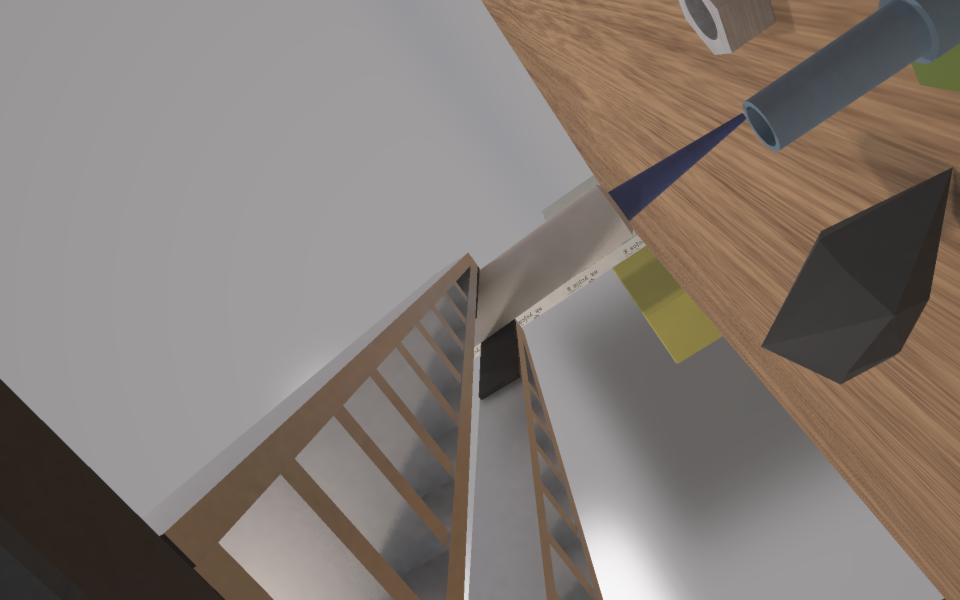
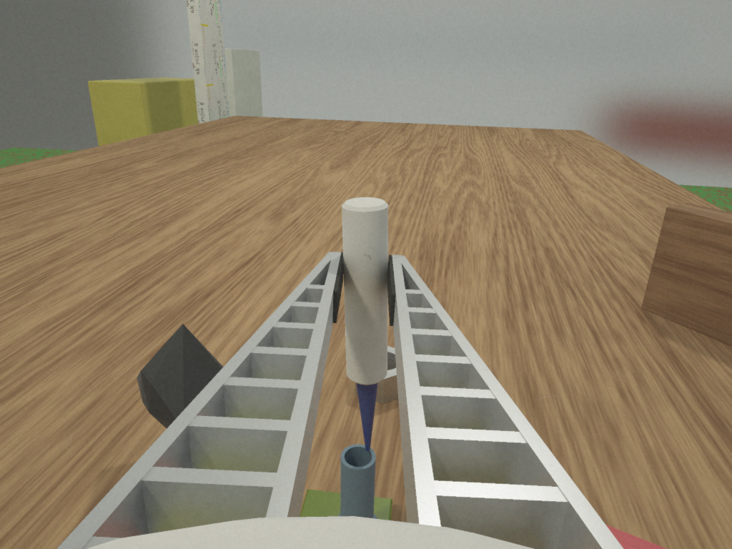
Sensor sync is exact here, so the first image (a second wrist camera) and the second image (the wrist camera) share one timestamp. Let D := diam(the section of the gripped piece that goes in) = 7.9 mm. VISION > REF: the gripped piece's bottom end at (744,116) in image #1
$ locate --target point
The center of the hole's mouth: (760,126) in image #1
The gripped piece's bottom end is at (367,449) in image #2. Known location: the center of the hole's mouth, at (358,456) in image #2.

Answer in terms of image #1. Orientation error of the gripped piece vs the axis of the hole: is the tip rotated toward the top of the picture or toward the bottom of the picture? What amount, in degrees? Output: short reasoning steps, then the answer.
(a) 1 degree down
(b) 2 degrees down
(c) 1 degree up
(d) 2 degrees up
Tip at (744,116)
50 mm back along its center line: (547,258)
If it were straight, that would be at (542,252)
The difference has a component of 6.9 px toward the bottom of the picture
At about 4.53 px/mm, that's 6.9 / 4.53 = 1.5 mm
Its tail end leans asin(1.5 / 50) = 2° that way, so its tip points toward the top of the picture
Final answer: d
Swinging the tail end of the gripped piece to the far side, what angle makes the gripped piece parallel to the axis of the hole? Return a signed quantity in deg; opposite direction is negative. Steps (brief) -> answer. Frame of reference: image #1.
If it were straight, the gripped piece would be seen about 75° from end-on
It's seen about 76° from end-on
Its tail end leans 76 - 75 = 1° to the far side, so its tip points to the near side
Final answer: -1
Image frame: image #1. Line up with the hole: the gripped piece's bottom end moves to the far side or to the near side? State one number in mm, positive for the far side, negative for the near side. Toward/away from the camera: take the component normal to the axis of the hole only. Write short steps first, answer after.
Image #1: tip at (744,116), hole at (760,126)
Image #2: tip at (367,449), hole at (358,456)
Let g be the gap along the axis, d the offset away from image #1's camera, and s the offset downward in image #1
s ≈ -3.7 mm
In image #1 it looks 1.5 mm out along the axis: 0.97 g + 0.26 d = 1.5
In image #2 it looks 2.3 mm out along the axis: 0.74 g + 0.65 d - 0.18 s = 2.3
Solving: g = 1.3 mm, d = 1.1 mm
Final answer: -1.1
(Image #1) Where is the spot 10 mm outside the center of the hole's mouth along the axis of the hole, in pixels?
(717,155)
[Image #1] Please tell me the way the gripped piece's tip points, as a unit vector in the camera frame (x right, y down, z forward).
[0.79, -0.58, -0.20]
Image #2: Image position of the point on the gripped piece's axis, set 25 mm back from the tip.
(367,390)
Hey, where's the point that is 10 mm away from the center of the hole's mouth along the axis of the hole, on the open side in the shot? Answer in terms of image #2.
(358,433)
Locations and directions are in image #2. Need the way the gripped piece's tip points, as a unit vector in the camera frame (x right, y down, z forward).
[0.01, 0.93, 0.37]
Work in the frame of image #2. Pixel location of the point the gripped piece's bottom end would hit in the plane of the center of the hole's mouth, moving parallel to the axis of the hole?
(367,452)
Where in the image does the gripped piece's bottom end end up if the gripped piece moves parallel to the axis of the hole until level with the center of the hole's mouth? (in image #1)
(749,112)
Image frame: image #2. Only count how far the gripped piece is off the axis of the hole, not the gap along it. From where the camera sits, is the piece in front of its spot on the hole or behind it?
behind
